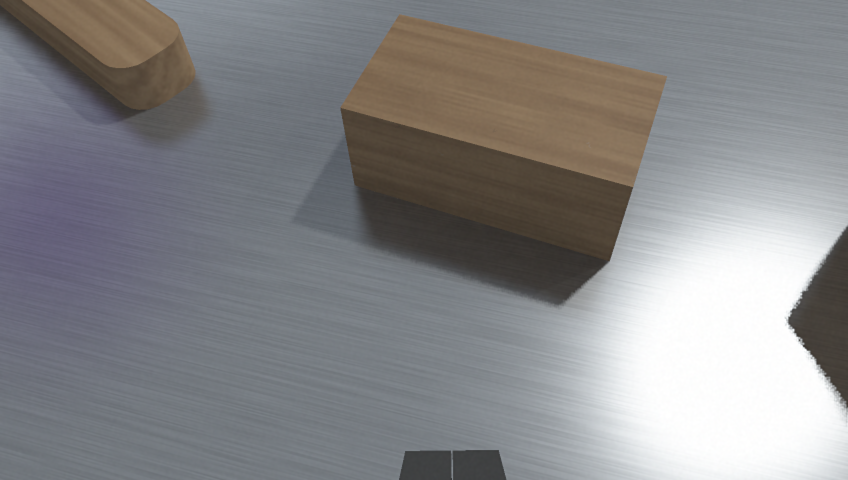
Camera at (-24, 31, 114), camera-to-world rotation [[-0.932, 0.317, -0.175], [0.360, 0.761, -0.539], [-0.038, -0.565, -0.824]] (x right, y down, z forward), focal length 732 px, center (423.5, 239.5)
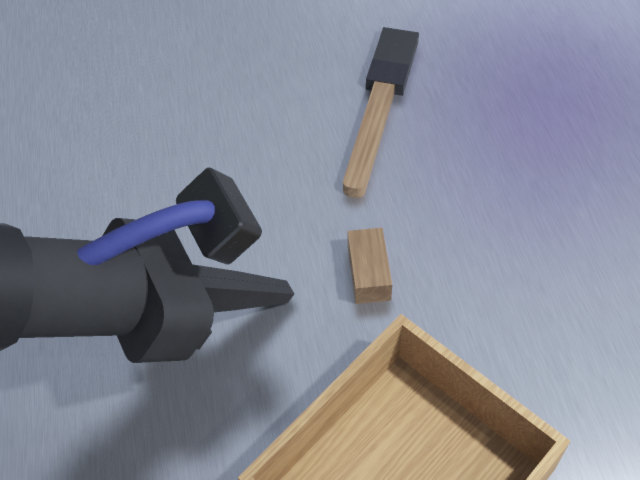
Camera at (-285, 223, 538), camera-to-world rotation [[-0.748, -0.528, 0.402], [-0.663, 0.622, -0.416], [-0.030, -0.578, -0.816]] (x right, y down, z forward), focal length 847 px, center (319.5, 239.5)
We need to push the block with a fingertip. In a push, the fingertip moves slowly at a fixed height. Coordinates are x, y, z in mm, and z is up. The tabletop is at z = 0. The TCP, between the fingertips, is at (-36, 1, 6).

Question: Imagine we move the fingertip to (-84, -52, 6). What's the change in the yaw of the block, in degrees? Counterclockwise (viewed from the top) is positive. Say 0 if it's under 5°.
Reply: 45
